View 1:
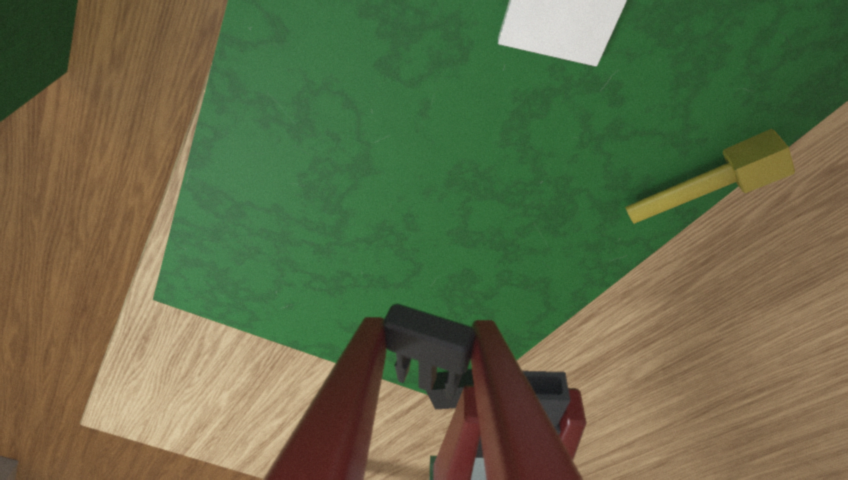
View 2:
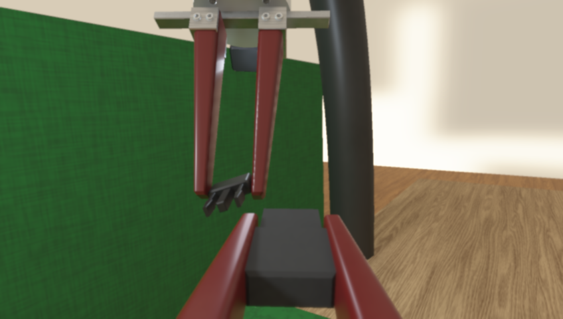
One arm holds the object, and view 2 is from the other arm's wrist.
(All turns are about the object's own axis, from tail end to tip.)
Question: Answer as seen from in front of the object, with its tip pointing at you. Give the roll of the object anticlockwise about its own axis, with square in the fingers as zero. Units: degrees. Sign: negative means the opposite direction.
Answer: 19

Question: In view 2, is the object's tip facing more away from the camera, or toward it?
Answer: Toward

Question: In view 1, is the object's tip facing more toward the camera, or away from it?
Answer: Away
